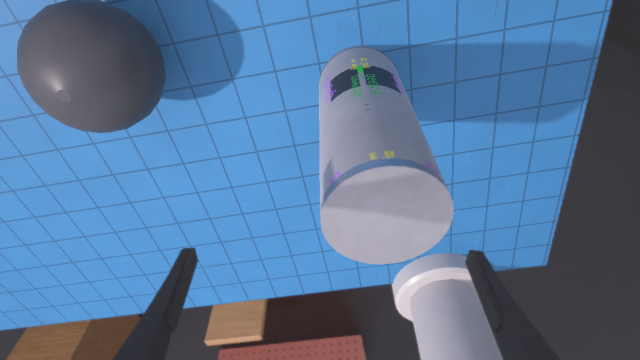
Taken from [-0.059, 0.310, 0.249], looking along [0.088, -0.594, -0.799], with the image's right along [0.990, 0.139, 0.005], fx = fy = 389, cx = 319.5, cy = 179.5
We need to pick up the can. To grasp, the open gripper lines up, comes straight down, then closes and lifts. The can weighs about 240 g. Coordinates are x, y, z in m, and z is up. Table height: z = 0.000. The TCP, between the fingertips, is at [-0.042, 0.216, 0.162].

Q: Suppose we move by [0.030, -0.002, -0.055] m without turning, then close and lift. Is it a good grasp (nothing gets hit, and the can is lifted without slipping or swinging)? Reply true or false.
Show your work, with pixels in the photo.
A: Open fingertips: [295, 170] and [491, 172]
Their height above the table: 0.107 m
Way in: clear.
The fingers overlap it by 0.027 m from their tips.
Width at the pads: 0.053 m
Once gripped, the pads press on it about 5° from head-on.
Weight: about 240 g
Center of mass: [368, 135], 0.005 m horizontally from the middle of where it's gripped
The pads can hold that.
Answer: true
